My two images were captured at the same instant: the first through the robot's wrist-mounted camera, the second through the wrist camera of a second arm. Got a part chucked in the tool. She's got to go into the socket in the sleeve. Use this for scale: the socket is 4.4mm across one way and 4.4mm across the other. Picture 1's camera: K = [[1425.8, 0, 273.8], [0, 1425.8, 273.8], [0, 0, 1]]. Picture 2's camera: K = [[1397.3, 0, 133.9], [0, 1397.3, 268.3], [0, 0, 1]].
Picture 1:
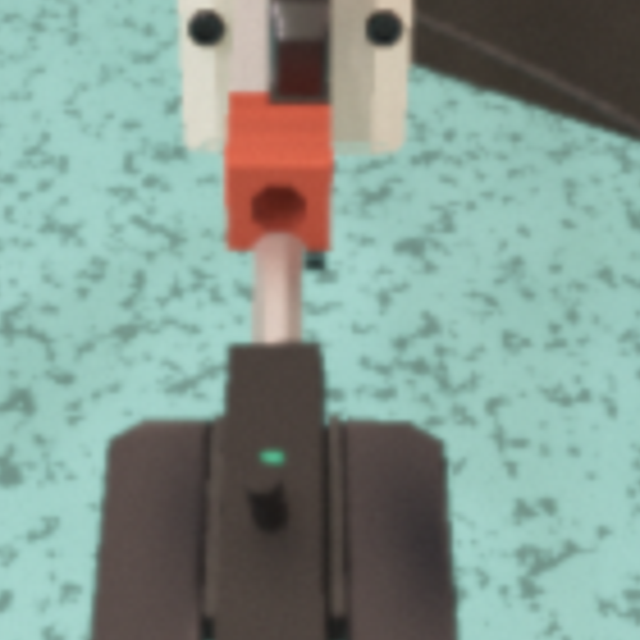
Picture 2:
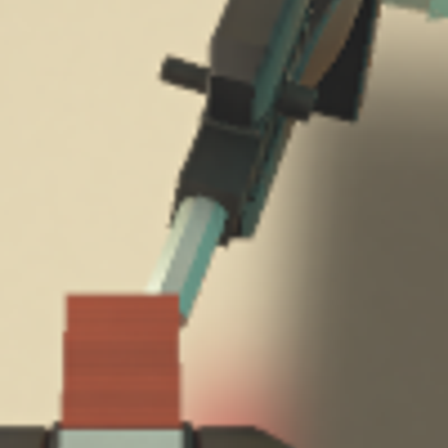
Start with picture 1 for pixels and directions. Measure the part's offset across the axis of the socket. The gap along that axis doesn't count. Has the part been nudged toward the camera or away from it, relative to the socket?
Away from it
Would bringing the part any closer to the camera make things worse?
No
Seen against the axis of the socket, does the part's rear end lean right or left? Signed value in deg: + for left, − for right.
+0.1
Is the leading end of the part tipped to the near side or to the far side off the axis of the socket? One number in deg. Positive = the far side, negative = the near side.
-18.6
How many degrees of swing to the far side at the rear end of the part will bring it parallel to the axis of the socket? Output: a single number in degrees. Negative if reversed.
-18.6
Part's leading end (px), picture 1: (279, 247)
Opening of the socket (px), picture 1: (278, 209)
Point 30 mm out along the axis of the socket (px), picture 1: (275, 466)
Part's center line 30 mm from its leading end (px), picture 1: (274, 601)
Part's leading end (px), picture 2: (162, 315)
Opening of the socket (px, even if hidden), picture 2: (122, 322)
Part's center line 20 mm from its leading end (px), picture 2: (234, 135)
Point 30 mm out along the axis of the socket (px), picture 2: (124, 52)
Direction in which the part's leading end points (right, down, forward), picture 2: [-0.32, 0.75, -0.58]
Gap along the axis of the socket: 0.7 mm
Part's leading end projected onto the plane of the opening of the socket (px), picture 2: (162, 323)
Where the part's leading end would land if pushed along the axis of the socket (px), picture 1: (279, 242)
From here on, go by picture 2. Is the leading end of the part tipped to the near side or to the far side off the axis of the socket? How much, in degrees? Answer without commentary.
Far side, 0.2 deg
